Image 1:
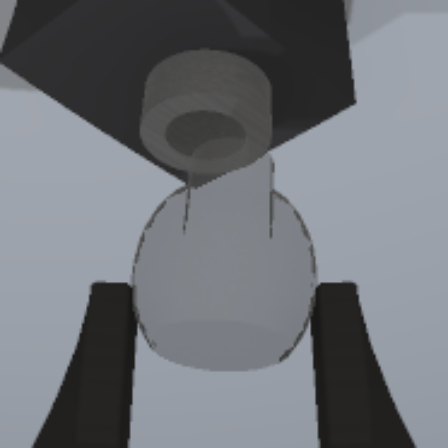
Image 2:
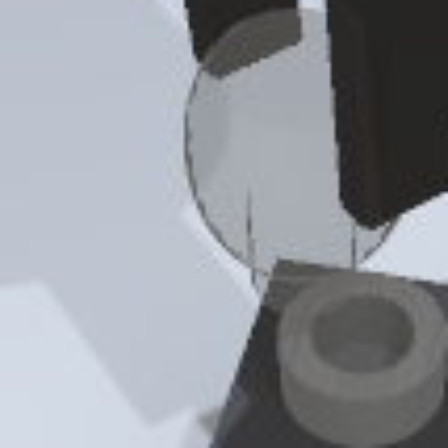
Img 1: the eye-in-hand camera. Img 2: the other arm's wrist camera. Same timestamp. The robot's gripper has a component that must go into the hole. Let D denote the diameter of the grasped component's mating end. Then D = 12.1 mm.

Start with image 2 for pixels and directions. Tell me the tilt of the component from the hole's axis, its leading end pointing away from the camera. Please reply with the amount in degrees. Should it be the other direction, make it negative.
0.8
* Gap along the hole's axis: 8.7 mm
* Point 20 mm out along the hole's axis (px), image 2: (360, 211)
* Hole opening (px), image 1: (205, 136)
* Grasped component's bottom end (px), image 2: (303, 279)
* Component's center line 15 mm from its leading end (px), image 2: (301, 182)
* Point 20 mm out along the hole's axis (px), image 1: (199, 243)
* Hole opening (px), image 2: (362, 333)
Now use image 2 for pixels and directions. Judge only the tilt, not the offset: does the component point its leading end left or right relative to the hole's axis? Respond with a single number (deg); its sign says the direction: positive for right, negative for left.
-1.9
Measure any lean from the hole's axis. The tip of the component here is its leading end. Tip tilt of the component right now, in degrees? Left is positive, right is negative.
+1.9°
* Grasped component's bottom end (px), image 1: (232, 161)
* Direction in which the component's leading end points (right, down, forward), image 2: [0.00, 0.56, 0.83]
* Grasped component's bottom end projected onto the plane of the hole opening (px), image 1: (233, 116)
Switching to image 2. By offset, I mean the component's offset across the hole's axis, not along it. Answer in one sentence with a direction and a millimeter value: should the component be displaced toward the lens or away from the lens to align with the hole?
It should be displaced 1.0 mm toward the lens.
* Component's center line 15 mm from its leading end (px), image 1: (226, 248)
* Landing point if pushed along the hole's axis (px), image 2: (306, 329)
